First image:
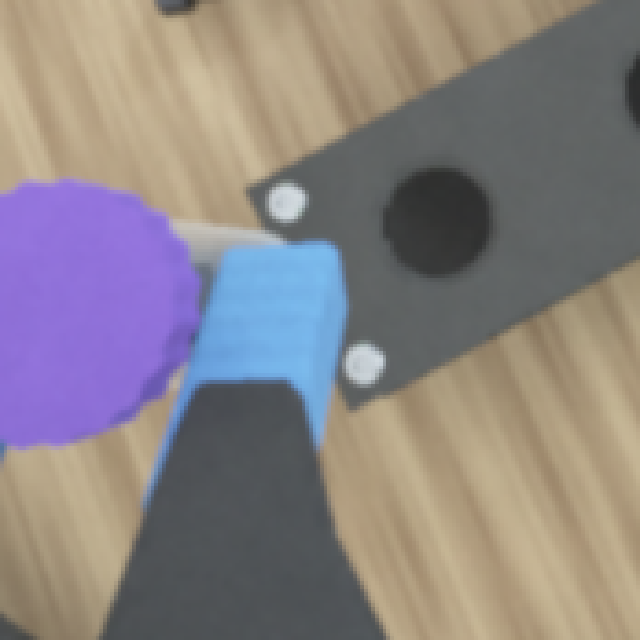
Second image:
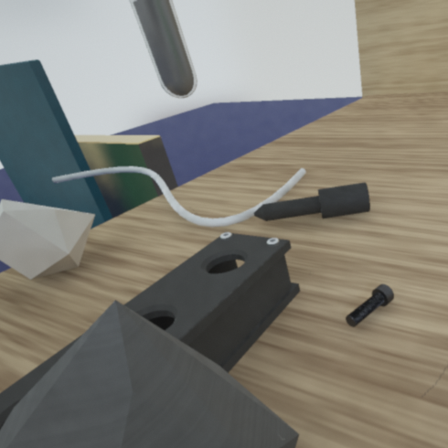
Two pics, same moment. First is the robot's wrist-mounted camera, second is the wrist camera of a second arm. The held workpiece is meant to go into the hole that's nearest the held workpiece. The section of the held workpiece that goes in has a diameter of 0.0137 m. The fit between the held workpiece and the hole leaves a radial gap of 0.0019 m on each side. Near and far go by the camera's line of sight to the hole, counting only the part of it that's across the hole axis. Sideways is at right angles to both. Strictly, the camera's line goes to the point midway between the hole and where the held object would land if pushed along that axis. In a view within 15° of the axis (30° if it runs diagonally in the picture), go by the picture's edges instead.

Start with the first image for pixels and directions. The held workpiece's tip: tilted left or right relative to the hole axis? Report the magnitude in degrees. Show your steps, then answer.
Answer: Tip at [261, 298]
50 mm back along its center line: [82, 308]
If it were straight, that would be at [49, 309]
The difference has a component of 32.7 px right
At about 14.11 px/mm, that's 32.7 / 14.11 = 2.3 mm
Its tail end leans asin(2.3 / 50) = 3° that way, so its tip points left
=> left, 3°
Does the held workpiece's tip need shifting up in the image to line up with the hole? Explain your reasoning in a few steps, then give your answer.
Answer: Tip at [261, 298], hole at [435, 220]
Gap along the axis ≈ 65.6 mm
Pushed straight in, it lands at [386, 291]
Its miss has a component of 70.5 px down in the image
Scale that way ≈ 6.53 px/mm
Offset = 70.5 / 6.53 = 10.8 mm
=> yes
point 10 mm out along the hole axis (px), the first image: [423, 218]
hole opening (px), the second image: [224, 261]
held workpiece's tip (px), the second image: [184, 97]
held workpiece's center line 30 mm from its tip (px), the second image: [152, 4]
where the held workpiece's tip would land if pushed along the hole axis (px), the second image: [229, 247]
